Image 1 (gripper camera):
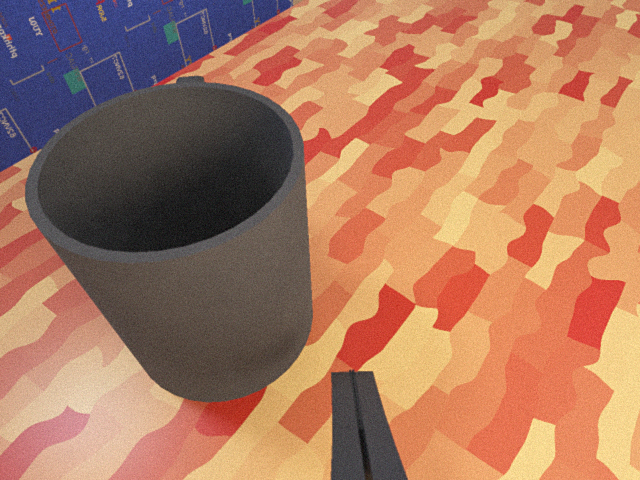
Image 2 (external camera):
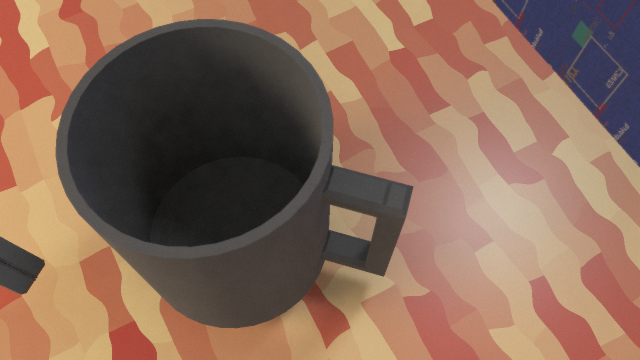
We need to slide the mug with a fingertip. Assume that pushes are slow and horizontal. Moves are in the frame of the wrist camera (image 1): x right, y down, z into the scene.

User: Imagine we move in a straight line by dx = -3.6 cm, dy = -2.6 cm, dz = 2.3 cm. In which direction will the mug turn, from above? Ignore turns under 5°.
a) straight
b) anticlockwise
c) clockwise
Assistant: a
